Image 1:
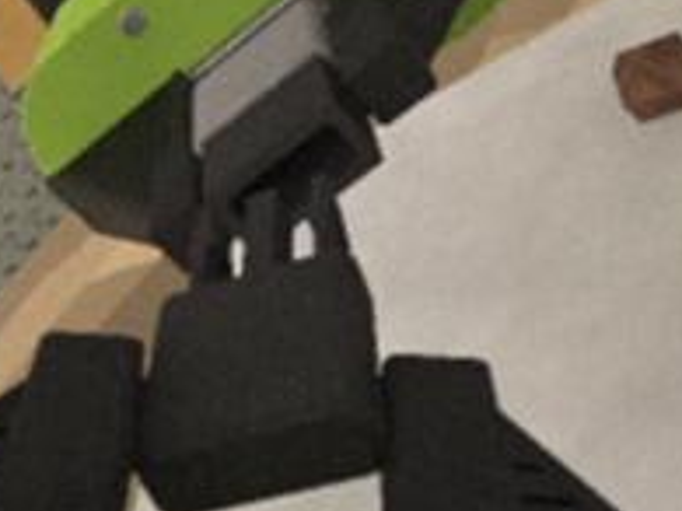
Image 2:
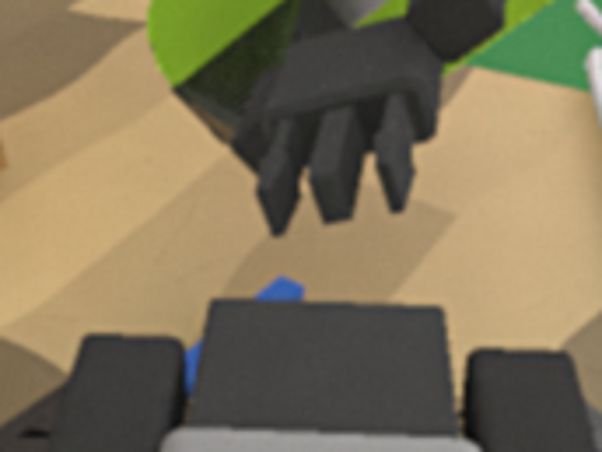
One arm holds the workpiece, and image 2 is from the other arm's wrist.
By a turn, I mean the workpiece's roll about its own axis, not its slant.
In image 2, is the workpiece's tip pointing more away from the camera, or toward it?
toward
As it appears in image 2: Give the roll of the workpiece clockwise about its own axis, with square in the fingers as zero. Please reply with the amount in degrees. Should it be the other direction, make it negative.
+23.3
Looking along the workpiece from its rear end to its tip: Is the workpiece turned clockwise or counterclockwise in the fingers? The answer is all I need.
counterclockwise
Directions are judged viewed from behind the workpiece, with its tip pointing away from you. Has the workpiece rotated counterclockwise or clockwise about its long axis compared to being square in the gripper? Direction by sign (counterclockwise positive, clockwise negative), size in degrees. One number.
+23.3
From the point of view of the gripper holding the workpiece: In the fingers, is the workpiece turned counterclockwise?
yes
